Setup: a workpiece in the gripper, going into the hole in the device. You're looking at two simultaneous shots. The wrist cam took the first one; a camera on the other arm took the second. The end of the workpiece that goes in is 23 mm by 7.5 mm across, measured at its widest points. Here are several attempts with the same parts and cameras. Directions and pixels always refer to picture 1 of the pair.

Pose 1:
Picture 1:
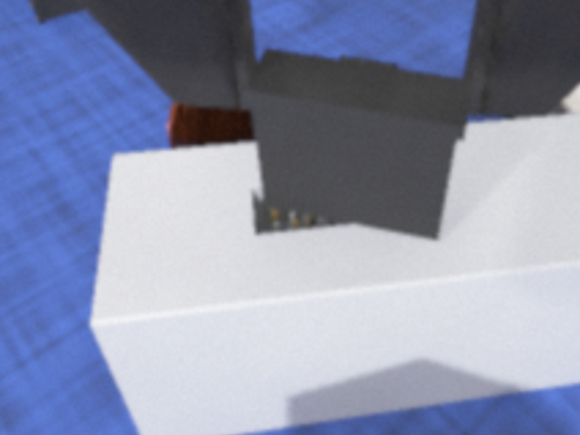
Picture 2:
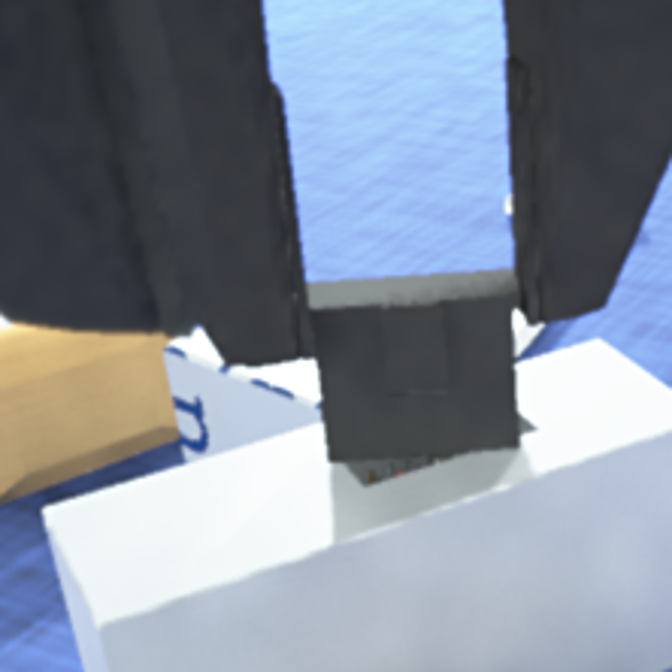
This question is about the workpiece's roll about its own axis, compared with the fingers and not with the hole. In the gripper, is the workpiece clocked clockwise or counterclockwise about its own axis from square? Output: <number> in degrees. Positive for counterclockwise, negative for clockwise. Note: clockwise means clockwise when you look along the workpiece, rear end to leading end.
-11.5

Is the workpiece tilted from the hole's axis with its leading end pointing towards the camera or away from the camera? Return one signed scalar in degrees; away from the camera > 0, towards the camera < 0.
+0.4

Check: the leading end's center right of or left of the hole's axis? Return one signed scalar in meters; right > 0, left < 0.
+0.002

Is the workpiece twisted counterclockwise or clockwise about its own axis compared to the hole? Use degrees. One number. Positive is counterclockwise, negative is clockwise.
-23.3

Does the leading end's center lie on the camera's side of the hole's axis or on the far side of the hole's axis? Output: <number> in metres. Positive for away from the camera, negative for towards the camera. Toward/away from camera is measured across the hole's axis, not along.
0.000

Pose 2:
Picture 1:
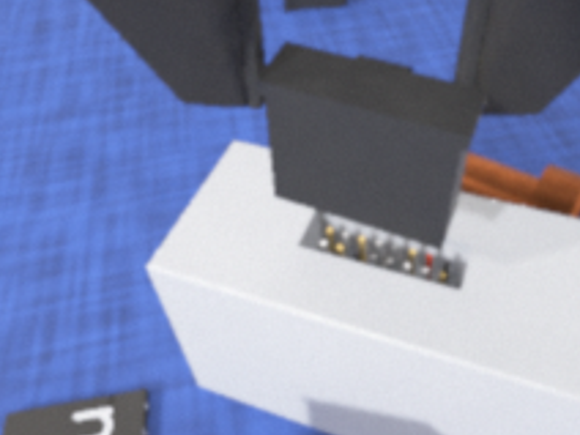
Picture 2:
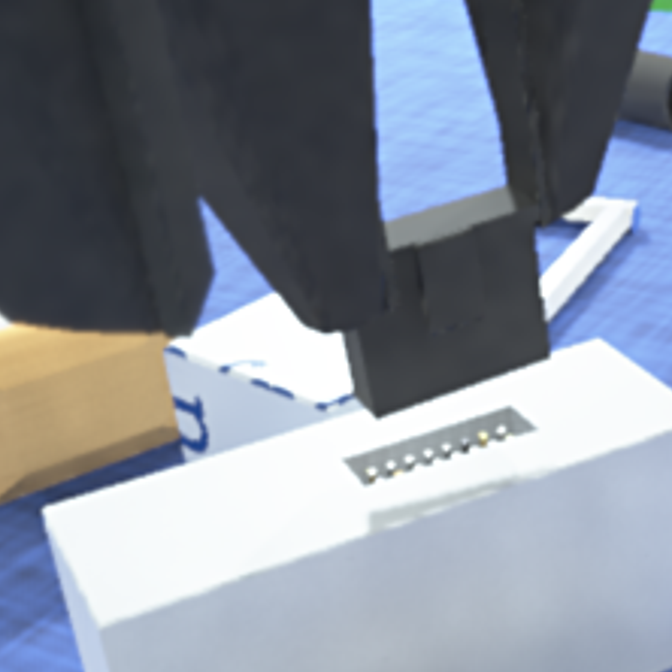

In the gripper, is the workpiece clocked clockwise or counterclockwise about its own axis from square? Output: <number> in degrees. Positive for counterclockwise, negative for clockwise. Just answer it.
-19.3

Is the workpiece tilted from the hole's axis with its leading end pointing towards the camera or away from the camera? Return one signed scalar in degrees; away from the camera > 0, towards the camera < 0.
+1.0

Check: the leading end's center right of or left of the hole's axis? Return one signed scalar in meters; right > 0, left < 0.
-0.002

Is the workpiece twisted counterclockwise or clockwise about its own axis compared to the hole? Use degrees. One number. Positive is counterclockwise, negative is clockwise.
-1.5

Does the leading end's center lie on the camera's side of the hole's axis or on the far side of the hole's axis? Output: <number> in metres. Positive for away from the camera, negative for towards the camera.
+0.001

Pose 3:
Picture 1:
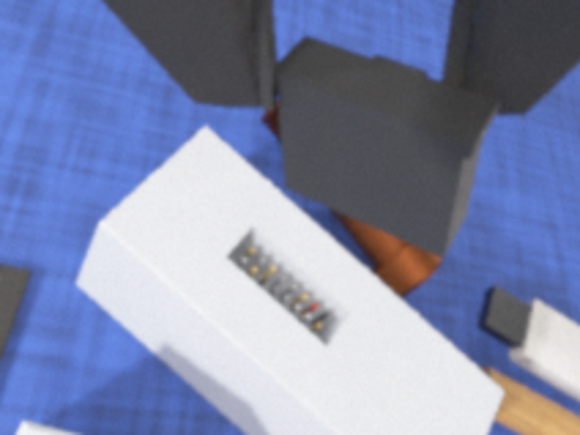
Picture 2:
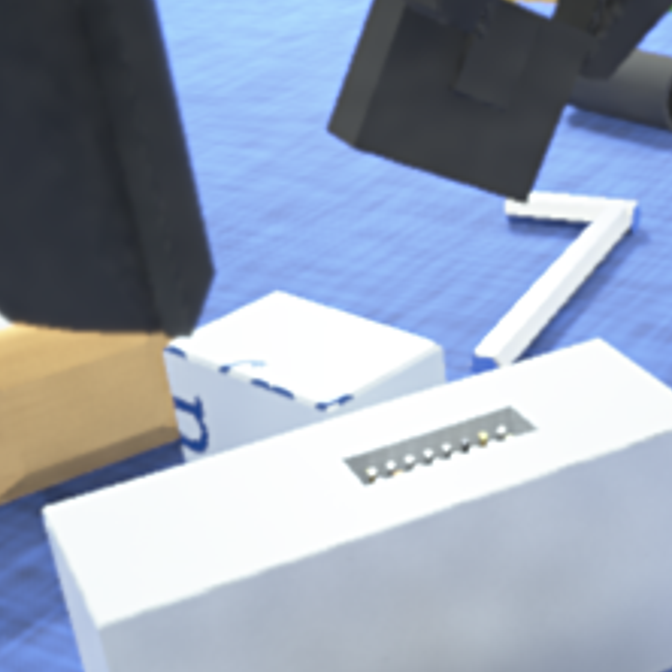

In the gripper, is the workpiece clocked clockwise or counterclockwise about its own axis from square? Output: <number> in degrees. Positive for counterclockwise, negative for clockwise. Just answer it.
-26.8

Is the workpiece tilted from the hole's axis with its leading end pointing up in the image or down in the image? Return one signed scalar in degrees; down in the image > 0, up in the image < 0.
+15.7

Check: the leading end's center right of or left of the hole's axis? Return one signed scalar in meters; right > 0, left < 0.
-0.002

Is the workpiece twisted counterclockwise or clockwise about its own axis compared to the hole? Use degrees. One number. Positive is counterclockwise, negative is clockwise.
+1.4

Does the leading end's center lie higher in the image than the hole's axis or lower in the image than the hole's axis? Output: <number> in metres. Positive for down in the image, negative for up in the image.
-0.001
